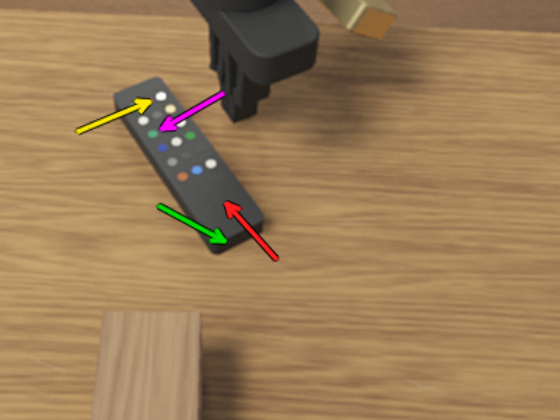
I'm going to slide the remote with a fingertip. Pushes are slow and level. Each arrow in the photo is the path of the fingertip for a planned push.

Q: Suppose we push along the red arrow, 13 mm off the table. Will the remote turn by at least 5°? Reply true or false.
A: false
